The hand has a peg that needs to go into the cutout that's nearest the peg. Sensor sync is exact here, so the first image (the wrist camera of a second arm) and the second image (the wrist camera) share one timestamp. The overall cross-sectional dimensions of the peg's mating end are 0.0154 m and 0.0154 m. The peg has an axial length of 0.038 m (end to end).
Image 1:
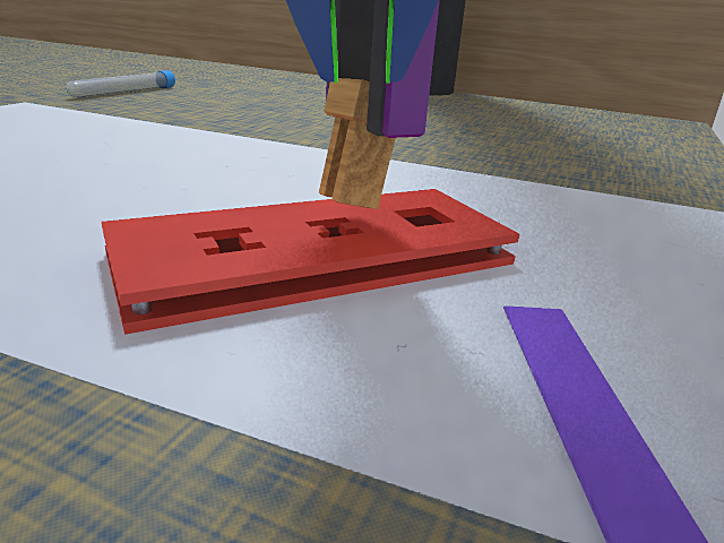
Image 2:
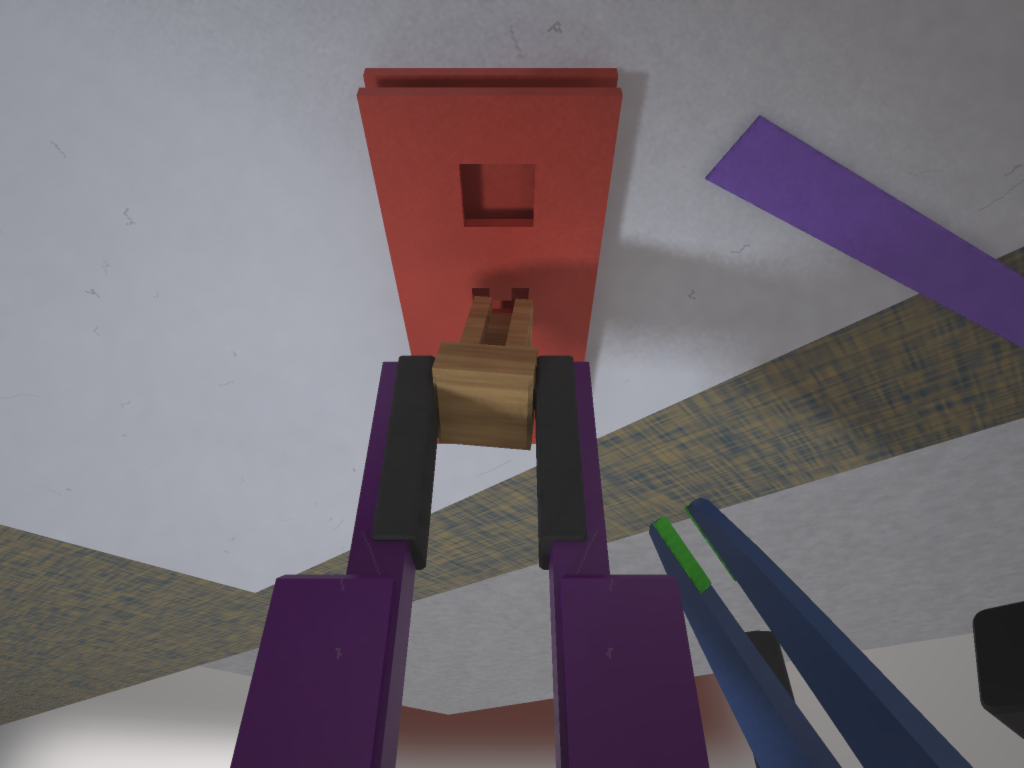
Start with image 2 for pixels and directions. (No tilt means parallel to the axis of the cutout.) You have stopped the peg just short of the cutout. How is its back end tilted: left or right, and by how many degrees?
Left, 7°
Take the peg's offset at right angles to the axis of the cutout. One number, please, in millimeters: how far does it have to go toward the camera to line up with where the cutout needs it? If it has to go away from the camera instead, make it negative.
-4.0 mm
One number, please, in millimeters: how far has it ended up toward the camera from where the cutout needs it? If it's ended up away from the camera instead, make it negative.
+4.0 mm
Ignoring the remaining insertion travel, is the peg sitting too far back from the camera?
No.
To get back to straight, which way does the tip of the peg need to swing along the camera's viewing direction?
Toward the camera
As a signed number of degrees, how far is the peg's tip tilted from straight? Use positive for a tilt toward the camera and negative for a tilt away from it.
-14°
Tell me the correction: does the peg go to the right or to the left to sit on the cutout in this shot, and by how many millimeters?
To the left, 0.9 millimeters
